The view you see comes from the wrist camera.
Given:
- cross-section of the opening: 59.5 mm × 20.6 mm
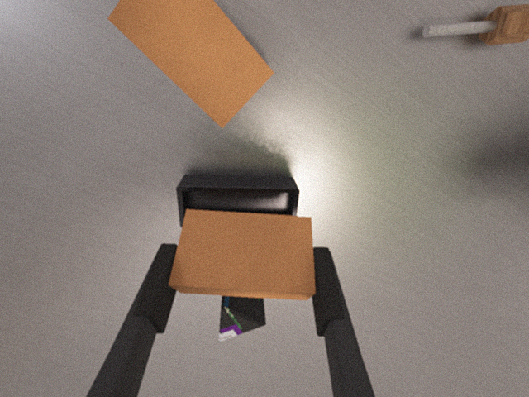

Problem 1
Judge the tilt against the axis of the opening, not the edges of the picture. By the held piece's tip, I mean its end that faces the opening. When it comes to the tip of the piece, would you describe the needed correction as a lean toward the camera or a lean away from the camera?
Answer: Away
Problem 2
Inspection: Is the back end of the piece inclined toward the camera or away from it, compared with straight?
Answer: The back end is inclined 34° away from the camera.
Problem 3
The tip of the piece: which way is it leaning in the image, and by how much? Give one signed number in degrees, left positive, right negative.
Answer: -6°
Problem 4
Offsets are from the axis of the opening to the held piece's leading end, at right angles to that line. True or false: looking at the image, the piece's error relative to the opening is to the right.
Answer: True
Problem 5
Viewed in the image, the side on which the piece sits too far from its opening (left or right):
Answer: Right
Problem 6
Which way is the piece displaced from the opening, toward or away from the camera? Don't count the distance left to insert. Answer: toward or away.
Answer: toward
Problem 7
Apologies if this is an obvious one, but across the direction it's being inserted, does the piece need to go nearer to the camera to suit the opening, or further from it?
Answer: further
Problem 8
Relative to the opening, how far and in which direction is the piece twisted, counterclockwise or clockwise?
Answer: It's twisted 2° counterclockwise.
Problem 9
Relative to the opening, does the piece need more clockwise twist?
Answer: Yes.
